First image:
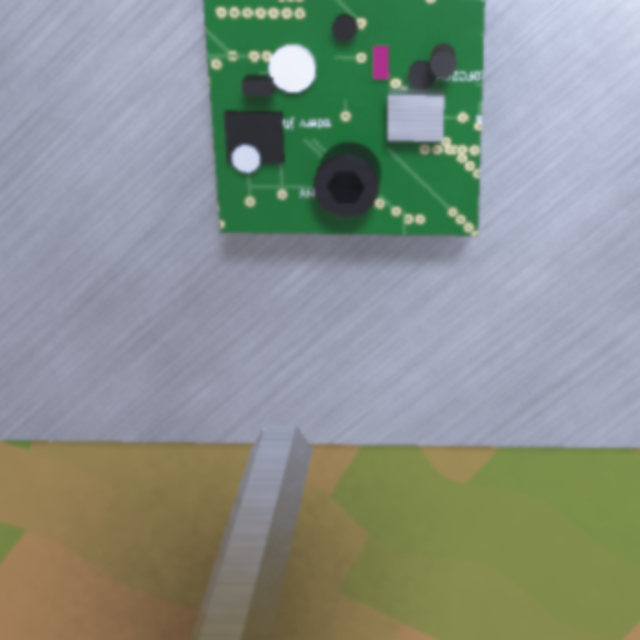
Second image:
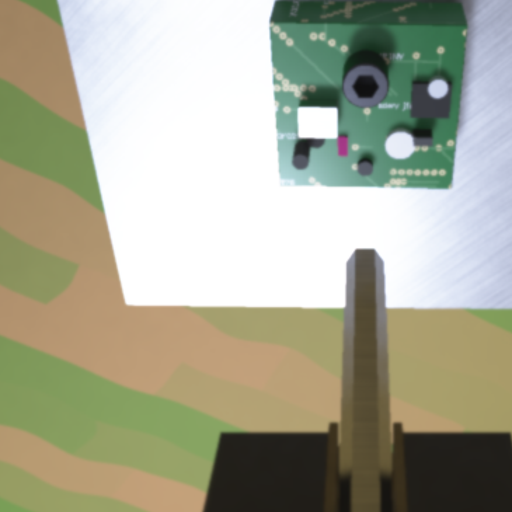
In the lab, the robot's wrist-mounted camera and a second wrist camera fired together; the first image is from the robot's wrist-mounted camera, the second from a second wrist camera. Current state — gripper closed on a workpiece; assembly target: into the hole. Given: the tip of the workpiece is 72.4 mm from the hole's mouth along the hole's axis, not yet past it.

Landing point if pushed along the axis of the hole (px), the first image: (346, 207)
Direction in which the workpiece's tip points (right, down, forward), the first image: [0.00, -0.38, 0.93]
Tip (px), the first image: (282, 446)
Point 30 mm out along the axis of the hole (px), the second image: (365, 149)
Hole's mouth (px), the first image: (345, 187)
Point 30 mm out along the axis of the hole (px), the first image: (326, 255)
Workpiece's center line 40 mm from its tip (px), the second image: (365, 464)
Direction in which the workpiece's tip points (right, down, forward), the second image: [0.00, -0.63, 0.78]
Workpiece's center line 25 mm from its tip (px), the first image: (235, 620)
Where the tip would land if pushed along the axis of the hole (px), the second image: (365, 72)

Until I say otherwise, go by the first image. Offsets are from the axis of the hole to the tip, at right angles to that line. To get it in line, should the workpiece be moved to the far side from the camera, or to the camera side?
To the camera side, 3.4 mm.

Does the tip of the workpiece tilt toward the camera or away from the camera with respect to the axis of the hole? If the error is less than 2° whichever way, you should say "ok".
ok
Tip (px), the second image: (365, 260)
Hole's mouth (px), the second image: (365, 86)
